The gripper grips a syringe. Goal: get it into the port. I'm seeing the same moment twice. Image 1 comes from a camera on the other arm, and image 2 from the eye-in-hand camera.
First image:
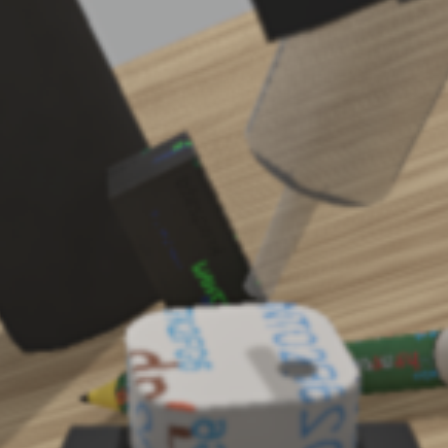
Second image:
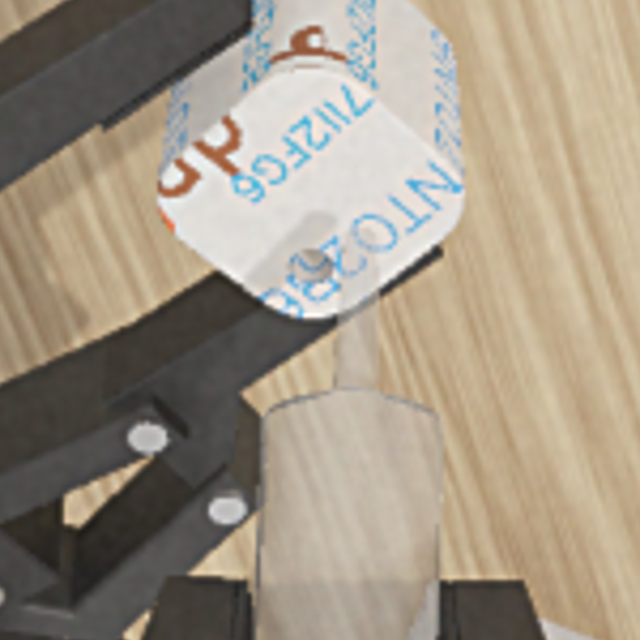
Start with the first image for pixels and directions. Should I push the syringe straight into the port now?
Not yet. Swing the syringe's rear end 19 degrees left and 15 degrees to the far side, pivoting on its tip. Move the syringe 5 mm right and 9 mm to the near side. Then slide it straight in.
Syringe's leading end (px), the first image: (258, 290)
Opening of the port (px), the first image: (297, 368)
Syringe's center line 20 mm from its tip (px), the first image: (322, 151)
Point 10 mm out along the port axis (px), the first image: (300, 286)
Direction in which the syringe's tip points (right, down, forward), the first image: [-0.34, 0.68, 0.65]
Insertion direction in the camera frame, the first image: [-0.02, 0.88, 0.48]
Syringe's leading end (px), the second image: (360, 235)
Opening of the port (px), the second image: (311, 266)
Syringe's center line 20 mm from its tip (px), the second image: (353, 431)
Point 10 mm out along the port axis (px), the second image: (309, 333)
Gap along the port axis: 6 mm
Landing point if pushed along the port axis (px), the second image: (360, 198)
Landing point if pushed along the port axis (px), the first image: (257, 333)

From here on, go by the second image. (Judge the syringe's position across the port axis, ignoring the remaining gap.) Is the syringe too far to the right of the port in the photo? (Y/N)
Y

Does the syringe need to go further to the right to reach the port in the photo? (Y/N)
N

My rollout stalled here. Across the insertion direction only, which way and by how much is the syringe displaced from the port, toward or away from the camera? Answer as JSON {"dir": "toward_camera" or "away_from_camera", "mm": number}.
{"dir": "toward_camera", "mm": 9}
